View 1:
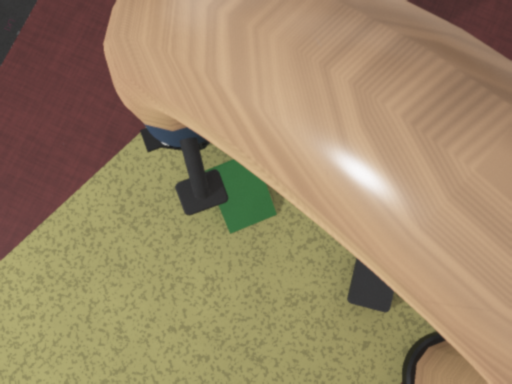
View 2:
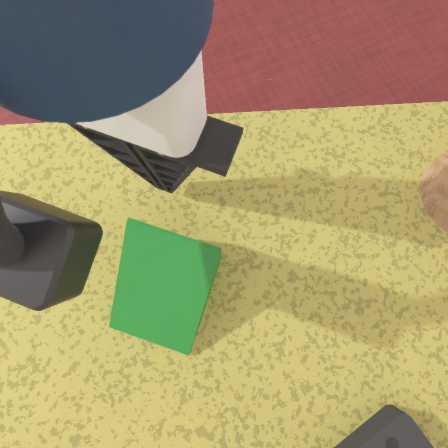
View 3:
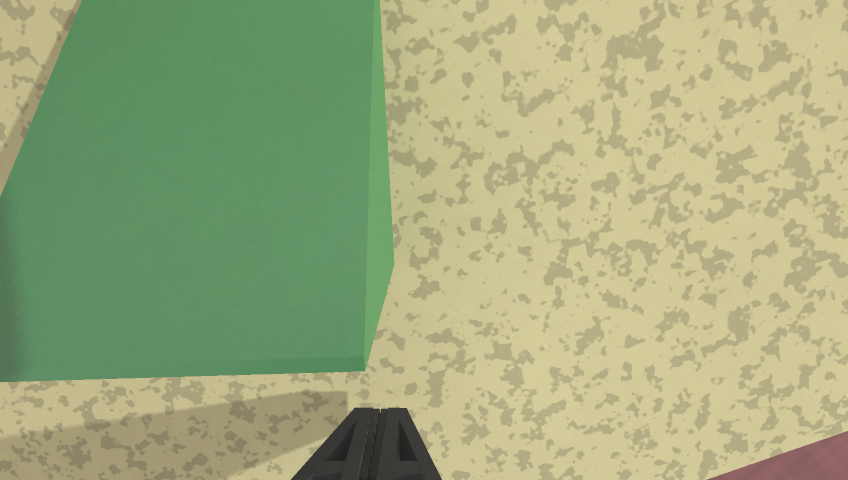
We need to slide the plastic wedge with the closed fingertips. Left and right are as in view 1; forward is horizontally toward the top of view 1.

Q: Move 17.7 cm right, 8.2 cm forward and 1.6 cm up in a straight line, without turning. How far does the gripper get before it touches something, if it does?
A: All the way
